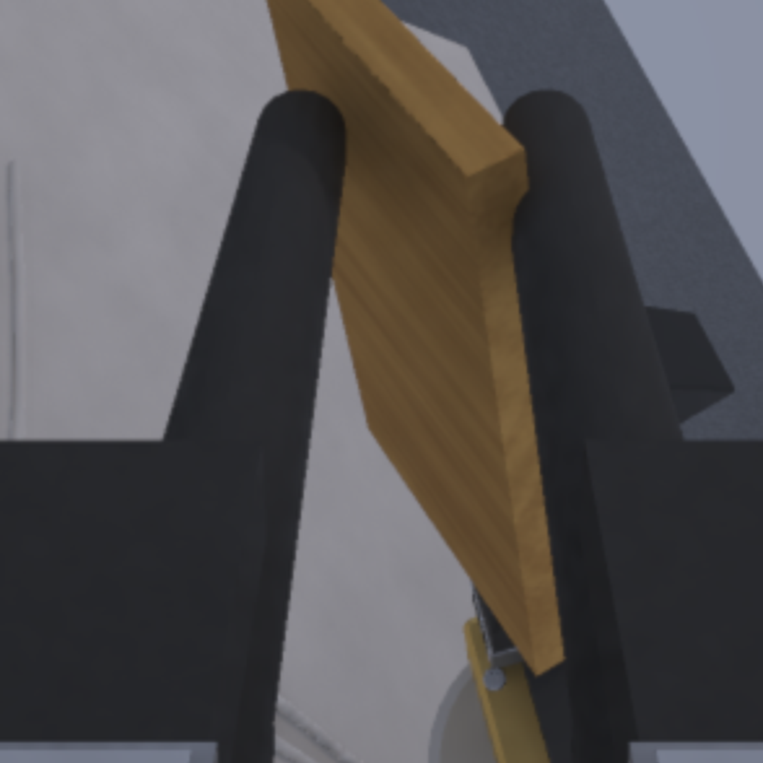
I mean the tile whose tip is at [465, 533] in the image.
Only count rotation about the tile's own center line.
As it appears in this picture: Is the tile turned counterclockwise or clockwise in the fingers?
counterclockwise

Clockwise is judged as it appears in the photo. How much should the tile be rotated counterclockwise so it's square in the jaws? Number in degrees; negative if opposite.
-29

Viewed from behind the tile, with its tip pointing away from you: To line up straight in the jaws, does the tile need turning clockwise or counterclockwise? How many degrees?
29° clockwise

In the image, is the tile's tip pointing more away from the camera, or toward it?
away
